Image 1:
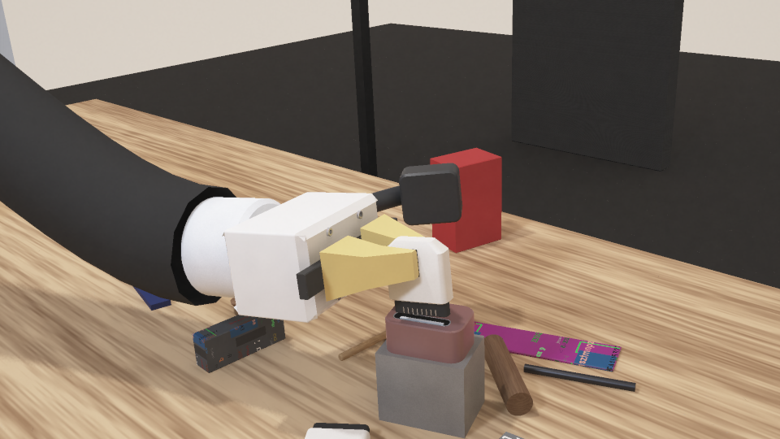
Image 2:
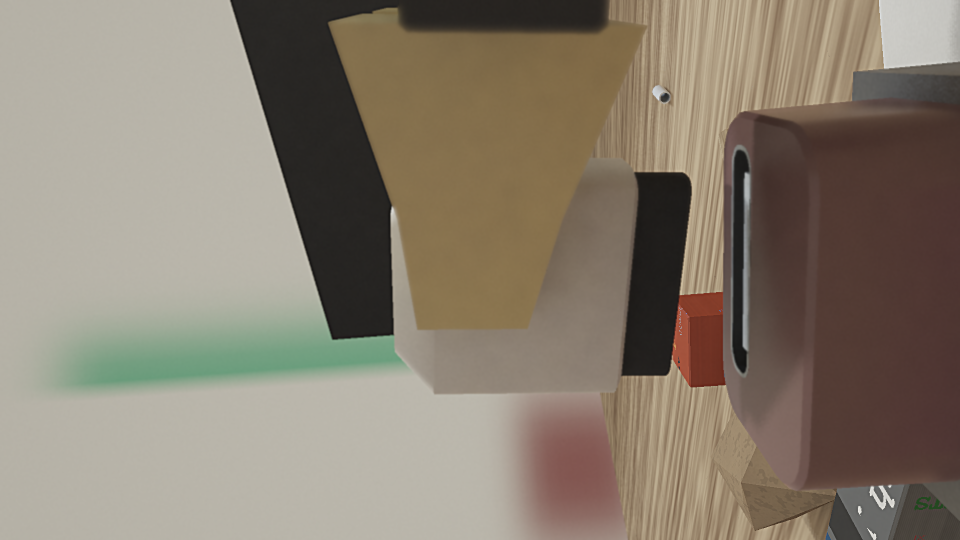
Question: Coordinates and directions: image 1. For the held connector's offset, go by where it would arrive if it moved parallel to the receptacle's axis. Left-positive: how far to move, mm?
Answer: 0.6 mm
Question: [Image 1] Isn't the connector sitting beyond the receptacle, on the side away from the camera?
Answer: No
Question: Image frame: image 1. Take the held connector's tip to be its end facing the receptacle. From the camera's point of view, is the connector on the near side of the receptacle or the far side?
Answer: The near side.
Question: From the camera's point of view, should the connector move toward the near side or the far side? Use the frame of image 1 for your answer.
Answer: Toward the far side.
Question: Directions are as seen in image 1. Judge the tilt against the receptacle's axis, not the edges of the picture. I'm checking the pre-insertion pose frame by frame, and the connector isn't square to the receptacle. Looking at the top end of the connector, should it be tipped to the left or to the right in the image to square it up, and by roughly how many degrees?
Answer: To the right, about 4°
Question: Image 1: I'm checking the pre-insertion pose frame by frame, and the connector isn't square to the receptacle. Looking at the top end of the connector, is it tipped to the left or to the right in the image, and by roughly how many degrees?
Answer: To the left, about 4°
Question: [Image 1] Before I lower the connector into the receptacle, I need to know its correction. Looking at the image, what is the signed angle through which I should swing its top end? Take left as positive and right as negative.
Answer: -4°
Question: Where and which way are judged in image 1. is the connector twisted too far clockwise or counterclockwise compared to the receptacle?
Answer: clockwise
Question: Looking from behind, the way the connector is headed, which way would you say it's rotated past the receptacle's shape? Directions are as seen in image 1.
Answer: Clockwise.
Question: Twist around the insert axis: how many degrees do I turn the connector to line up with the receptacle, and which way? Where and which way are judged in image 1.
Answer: 5°, counterclockwise
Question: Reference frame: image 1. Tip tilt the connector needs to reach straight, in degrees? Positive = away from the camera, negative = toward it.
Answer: +6°
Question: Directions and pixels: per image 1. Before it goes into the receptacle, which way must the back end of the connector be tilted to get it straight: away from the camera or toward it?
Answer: The back end must be tilted 6° toward the camera.
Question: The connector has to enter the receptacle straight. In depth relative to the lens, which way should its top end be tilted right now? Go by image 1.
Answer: Toward the lens
